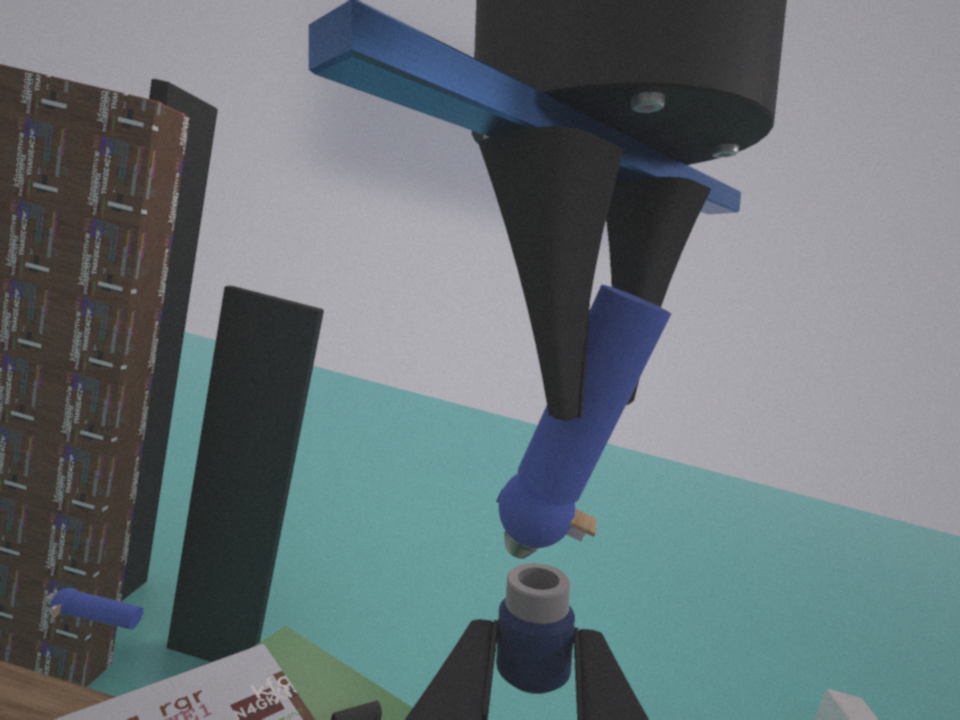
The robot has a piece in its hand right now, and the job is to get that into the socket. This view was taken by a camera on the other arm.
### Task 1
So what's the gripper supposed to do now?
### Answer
Tilt the piece's tail end 20 degrees left and 7 degrees away from the camera, pivoting on its tip. Move the piece 5.5 mm right and 1.4 mm away from the camera. Then slide it straight in.
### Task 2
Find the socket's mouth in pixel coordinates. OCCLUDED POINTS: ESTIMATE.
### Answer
(538, 578)
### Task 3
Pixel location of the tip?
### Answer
(516, 550)
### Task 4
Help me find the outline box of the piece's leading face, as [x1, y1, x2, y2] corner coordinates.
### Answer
[505, 542, 527, 558]
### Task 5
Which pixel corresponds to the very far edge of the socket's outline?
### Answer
(538, 567)
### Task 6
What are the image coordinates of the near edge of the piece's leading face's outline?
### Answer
(515, 557)
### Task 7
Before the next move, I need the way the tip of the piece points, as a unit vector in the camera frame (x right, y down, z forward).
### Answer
[-0.36, 0.89, 0.27]
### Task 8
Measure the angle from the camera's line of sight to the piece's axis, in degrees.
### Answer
58 degrees
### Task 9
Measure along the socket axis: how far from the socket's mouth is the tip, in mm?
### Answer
7.0 mm
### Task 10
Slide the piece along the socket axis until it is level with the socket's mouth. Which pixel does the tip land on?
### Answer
(514, 578)
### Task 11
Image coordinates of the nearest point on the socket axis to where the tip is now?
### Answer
(540, 549)
